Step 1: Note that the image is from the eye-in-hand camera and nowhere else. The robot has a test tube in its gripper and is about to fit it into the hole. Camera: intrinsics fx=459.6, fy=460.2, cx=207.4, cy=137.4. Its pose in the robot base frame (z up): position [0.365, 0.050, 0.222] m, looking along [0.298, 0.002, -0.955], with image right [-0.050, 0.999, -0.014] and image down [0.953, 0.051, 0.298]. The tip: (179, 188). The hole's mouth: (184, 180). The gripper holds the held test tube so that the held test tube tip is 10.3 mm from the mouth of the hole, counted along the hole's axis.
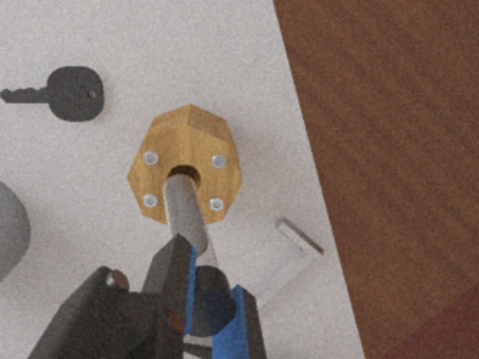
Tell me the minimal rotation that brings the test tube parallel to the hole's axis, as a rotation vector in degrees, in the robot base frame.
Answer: [10, -4, 0]
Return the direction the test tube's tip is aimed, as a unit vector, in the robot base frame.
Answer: [-0.08, -0.18, -0.98]
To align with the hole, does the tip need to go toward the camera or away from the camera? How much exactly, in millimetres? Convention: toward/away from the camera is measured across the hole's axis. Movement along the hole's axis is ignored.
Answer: Away, 1 mm
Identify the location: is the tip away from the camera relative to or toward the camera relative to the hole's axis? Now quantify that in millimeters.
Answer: Toward, 1 mm
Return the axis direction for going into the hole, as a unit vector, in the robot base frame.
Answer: [0.00, 0.00, -1.00]
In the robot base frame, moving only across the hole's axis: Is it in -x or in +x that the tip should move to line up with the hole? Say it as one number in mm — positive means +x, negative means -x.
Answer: +1
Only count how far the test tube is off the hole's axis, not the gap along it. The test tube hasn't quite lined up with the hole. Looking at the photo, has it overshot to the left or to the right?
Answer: It has overshot to the left.
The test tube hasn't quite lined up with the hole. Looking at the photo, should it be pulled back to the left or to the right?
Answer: It should be pulled back to the right.
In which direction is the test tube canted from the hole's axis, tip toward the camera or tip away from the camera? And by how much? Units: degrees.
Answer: Toward, 3°
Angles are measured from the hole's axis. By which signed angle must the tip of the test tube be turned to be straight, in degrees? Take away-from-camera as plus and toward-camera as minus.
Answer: +3°
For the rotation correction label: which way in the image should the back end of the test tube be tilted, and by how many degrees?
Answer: Left, 11°
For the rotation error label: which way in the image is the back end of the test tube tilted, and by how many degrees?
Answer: Right, 11°
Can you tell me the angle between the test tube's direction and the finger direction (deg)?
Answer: 11°
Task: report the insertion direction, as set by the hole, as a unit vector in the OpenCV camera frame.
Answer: [0.01, -0.30, 0.95]
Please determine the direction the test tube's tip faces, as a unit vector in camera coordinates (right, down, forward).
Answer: [-0.16, -0.37, 0.91]
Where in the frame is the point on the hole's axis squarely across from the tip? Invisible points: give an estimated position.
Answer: (182, 190)
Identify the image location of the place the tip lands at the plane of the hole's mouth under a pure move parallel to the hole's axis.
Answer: (180, 178)
